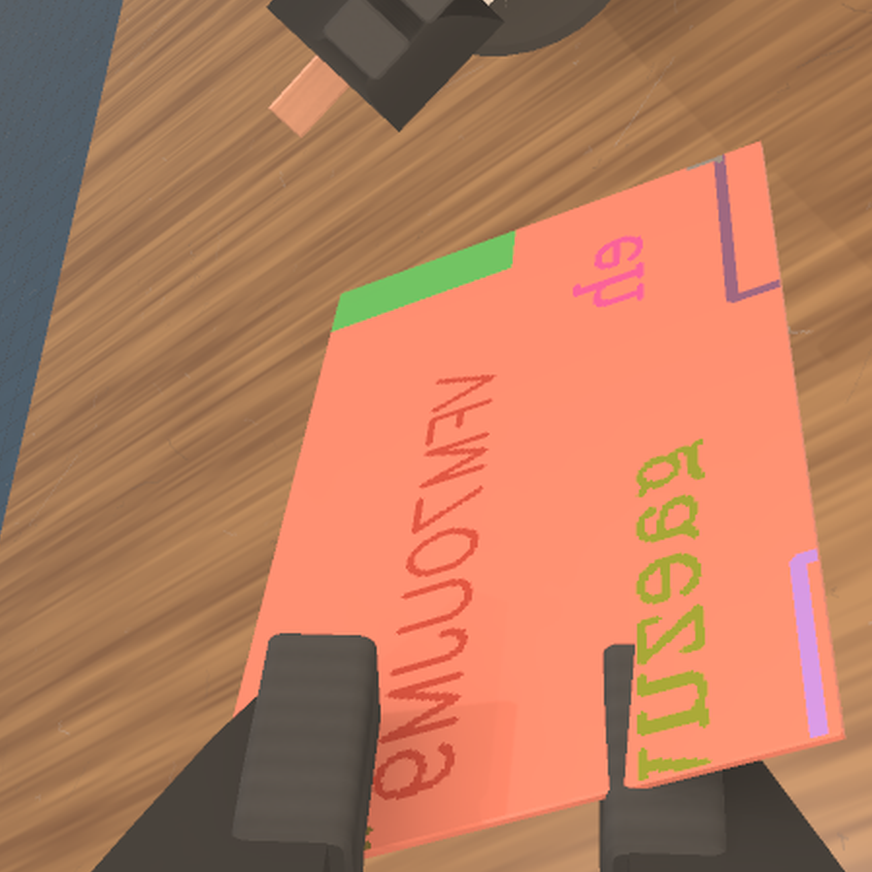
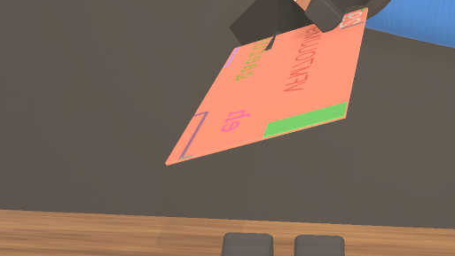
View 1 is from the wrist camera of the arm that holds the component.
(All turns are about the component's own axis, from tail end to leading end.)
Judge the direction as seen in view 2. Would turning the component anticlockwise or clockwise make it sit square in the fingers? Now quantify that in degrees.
Anticlockwise, 26 degrees

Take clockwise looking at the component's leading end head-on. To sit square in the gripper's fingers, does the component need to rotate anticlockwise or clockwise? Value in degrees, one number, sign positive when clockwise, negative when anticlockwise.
-26

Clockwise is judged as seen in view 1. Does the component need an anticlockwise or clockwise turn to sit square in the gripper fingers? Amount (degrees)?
Clockwise, 26 degrees
